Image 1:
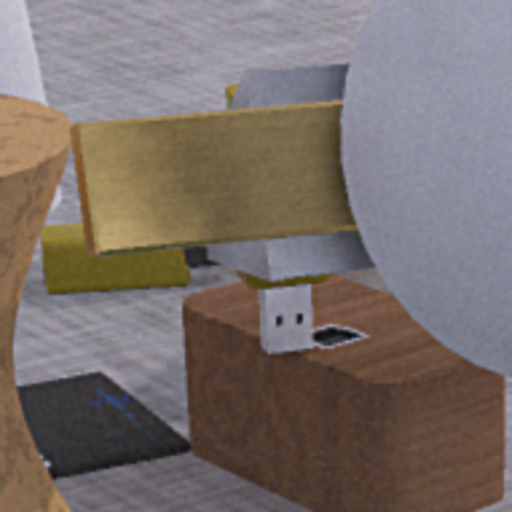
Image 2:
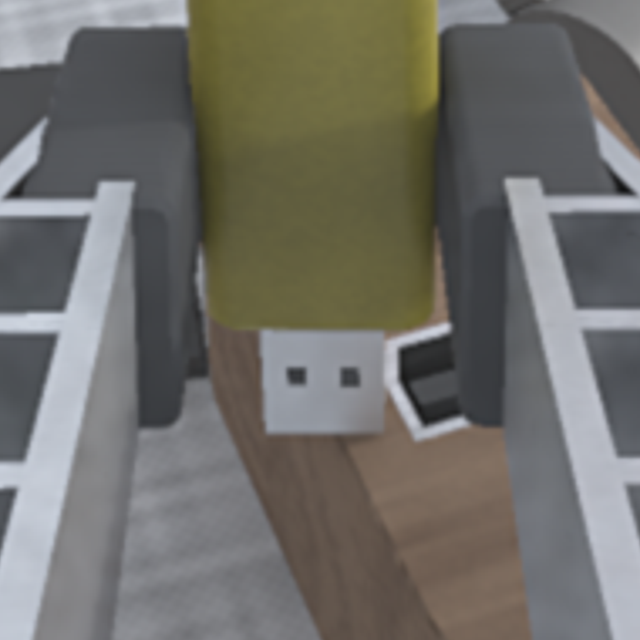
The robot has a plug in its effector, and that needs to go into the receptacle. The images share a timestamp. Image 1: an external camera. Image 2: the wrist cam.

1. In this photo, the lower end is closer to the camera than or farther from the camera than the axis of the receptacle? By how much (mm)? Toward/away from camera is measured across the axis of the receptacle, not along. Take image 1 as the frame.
Closer, 4.5 mm
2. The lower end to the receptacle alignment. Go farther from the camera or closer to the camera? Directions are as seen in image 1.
Farther
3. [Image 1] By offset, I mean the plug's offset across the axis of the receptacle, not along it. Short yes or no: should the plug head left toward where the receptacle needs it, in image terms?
No
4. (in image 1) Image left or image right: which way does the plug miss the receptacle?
Image left
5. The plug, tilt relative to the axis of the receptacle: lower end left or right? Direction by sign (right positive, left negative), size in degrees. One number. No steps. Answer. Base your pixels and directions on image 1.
0
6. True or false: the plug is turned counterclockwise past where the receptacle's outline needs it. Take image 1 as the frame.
False
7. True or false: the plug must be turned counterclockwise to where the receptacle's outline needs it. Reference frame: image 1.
True
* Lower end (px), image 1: (284, 345)
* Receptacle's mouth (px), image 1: (331, 336)
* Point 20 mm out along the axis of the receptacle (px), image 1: (328, 221)
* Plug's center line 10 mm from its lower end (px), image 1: (282, 288)
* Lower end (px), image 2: (326, 394)
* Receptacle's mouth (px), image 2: (457, 373)
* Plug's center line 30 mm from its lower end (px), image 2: (316, 56)
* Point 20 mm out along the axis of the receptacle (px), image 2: (461, 157)
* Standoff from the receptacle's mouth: 0.1 mm
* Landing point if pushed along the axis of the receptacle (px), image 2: (326, 396)
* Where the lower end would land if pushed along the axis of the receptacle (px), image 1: (284, 346)
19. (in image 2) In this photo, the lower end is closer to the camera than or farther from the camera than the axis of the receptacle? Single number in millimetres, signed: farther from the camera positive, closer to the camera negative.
-2.1
